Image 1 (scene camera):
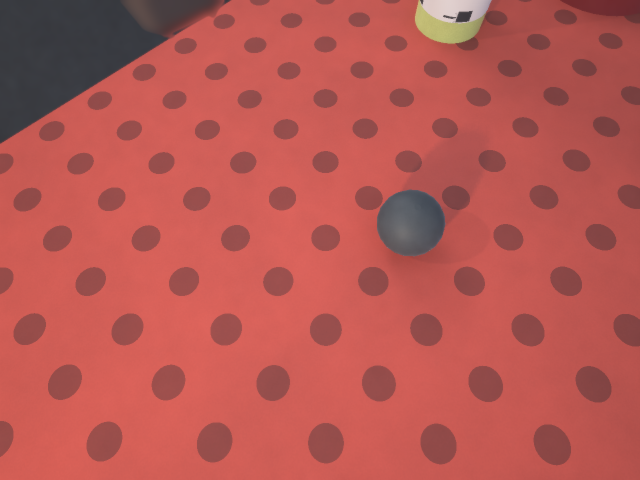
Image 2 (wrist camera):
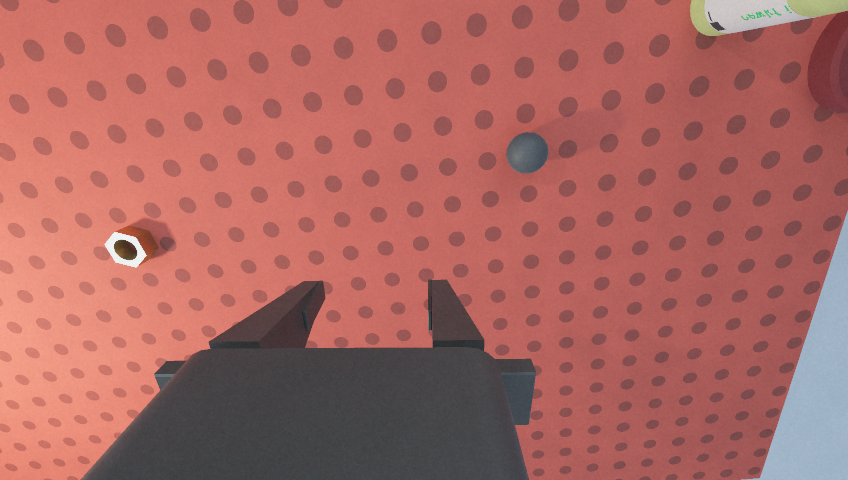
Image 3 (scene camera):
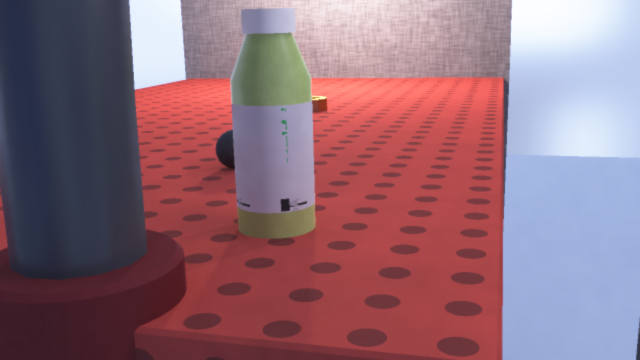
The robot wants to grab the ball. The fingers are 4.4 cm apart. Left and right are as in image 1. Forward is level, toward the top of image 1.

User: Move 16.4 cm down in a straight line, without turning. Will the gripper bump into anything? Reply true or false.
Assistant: false
